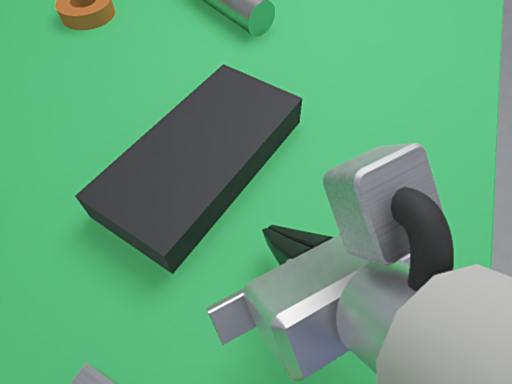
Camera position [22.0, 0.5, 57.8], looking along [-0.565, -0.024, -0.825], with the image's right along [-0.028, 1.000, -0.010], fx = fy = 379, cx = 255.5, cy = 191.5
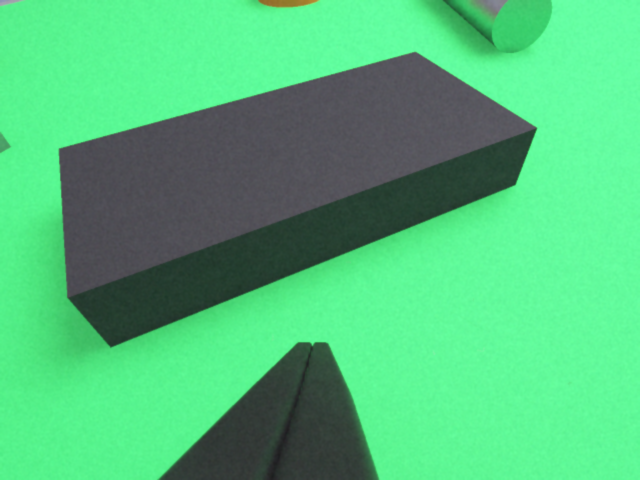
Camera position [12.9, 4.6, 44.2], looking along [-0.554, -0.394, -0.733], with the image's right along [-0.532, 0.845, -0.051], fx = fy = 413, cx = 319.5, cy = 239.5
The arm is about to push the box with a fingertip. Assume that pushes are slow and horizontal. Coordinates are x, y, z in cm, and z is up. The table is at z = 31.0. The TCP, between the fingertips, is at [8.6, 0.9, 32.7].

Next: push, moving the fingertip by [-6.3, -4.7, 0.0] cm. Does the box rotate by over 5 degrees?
No

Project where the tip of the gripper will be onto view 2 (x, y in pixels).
[300, 191]

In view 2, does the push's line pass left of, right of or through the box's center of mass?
Through it

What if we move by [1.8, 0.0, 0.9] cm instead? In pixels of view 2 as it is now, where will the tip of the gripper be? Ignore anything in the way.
[273, 402]
